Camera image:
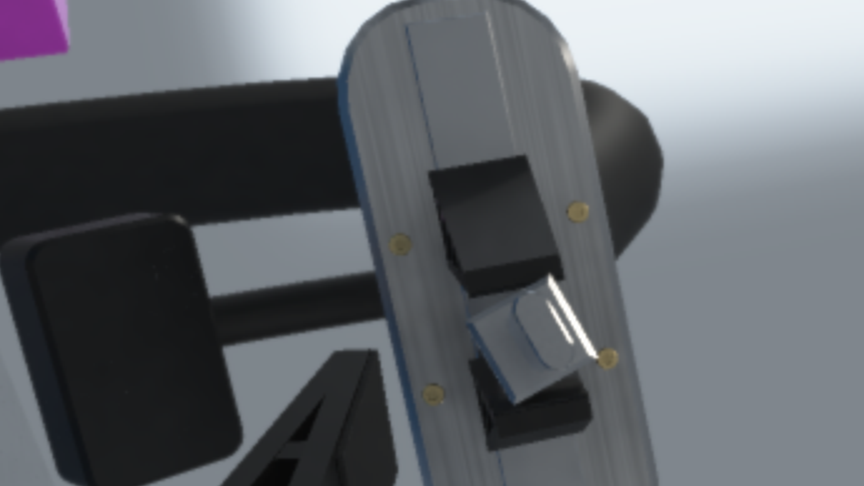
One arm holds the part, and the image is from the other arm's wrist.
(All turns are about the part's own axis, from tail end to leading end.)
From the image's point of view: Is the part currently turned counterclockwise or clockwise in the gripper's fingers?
Counterclockwise
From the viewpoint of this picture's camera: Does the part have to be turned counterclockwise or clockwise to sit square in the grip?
Clockwise
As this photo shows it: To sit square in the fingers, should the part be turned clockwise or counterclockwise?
Clockwise
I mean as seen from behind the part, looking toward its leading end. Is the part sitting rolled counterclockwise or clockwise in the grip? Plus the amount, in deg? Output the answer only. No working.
Clockwise, 17.8°
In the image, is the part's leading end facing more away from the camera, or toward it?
Toward
